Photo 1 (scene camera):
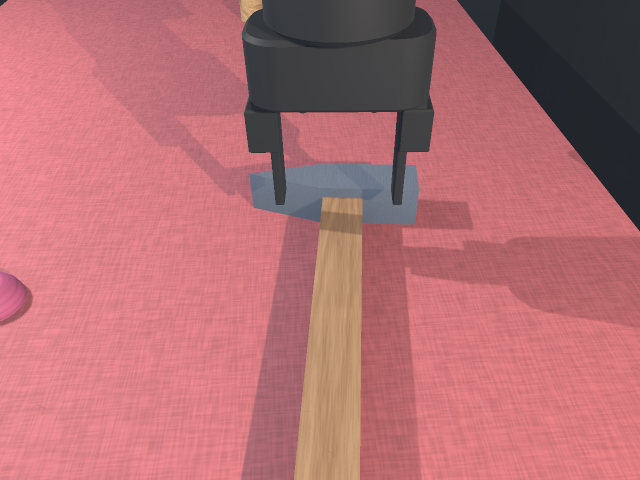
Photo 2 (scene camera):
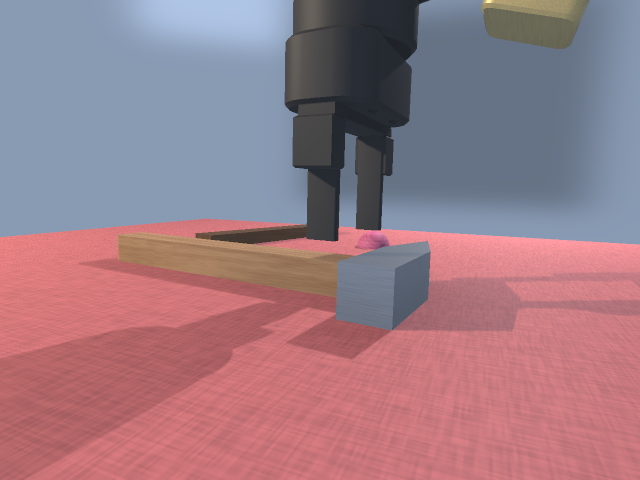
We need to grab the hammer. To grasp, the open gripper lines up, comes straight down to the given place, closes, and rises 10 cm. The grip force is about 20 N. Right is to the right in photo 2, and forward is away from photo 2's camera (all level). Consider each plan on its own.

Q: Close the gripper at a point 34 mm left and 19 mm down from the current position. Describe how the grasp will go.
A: It swings in the fingers, since they grip too far from its center of mass.

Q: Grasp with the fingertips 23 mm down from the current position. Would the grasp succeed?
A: Yes.

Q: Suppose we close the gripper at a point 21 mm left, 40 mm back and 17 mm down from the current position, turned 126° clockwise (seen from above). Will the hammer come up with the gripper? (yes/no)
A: no

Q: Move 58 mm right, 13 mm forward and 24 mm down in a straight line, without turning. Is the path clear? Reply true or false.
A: false

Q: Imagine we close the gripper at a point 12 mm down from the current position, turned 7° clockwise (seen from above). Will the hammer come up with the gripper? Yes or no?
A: No
